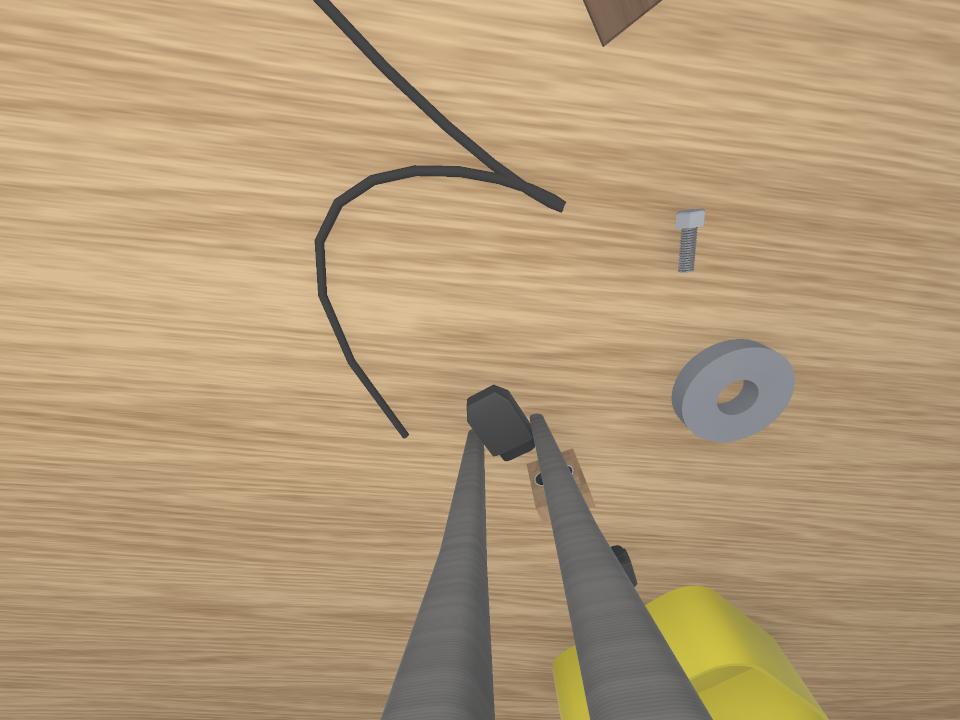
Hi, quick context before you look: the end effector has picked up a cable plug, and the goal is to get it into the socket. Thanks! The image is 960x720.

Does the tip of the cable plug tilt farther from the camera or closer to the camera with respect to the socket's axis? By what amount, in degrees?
closer, 2 degrees
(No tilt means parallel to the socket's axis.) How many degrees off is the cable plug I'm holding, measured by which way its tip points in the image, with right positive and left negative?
9°
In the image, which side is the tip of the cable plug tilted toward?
Right
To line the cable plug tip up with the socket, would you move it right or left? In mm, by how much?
right, 9.8 mm
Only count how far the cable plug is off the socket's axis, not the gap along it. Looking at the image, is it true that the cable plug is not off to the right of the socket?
Yes
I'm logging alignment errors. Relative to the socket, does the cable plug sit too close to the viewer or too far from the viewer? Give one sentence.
It sits too far from the viewer.
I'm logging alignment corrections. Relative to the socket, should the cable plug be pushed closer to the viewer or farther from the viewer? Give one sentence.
It should be pushed closer to the viewer.
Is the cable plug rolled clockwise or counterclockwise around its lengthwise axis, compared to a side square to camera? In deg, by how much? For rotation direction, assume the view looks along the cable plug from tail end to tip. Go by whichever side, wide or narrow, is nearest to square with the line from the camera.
clockwise, 17 degrees
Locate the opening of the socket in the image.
[553, 475]
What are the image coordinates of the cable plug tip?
[519, 450]
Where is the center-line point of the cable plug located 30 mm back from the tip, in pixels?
[485, 401]
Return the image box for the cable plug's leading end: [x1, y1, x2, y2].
[502, 440, 536, 461]
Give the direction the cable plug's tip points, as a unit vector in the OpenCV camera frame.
[0.52, 0.78, 0.35]
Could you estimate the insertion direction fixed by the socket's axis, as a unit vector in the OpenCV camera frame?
[0.38, 0.83, 0.40]
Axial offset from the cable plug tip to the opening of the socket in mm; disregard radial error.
18.6 mm
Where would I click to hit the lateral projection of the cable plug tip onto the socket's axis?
[541, 445]
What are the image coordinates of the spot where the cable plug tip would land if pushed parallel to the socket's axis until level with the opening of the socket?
[532, 479]
